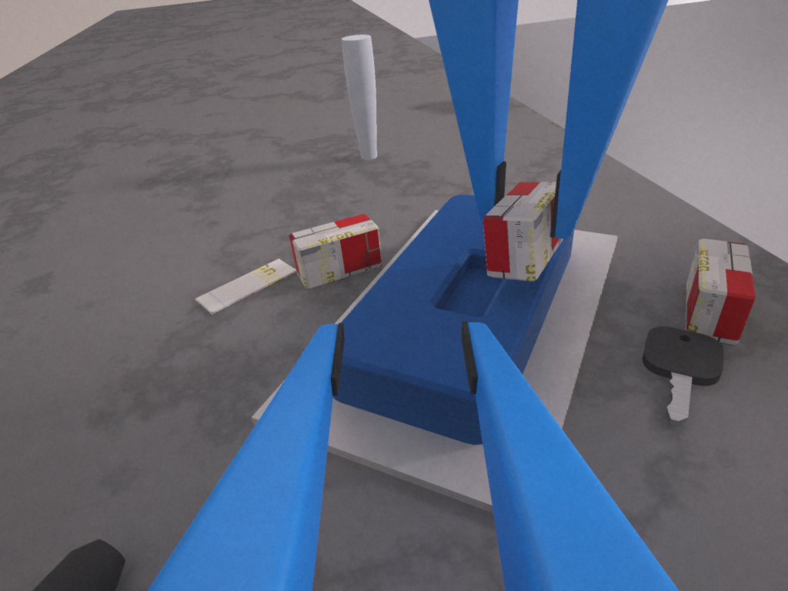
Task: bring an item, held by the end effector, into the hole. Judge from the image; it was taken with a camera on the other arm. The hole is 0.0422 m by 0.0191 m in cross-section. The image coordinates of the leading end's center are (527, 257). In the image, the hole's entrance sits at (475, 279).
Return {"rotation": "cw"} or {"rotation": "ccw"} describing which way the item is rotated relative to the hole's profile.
{"rotation": "cw"}
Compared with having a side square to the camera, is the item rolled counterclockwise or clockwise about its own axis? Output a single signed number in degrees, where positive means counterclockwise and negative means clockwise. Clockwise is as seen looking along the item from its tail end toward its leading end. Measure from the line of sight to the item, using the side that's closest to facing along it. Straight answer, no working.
-18
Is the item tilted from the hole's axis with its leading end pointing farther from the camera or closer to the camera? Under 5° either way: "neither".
Closer
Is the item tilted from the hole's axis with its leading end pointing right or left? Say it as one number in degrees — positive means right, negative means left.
+6
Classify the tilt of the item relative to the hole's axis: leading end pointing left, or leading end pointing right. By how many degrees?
6° right
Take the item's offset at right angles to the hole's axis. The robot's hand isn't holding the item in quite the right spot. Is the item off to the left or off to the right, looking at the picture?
It's off to the right.
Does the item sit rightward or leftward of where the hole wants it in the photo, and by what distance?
Rightward, 20 mm
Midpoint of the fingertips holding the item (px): (525, 229)
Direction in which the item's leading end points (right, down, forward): [0.15, 0.88, 0.45]
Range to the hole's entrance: 21.4 cm
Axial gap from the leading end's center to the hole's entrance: 10 mm
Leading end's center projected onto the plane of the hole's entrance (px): (526, 277)
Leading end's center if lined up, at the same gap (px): (475, 259)
